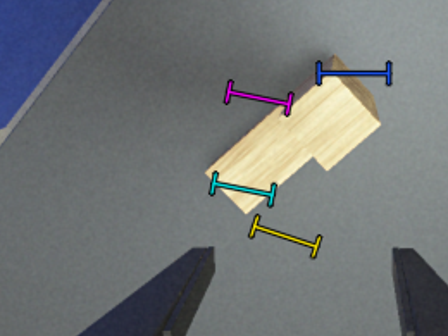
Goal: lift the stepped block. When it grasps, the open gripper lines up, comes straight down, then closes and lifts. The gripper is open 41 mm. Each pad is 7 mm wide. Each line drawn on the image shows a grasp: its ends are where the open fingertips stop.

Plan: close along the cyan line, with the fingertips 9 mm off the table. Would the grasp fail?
Yes
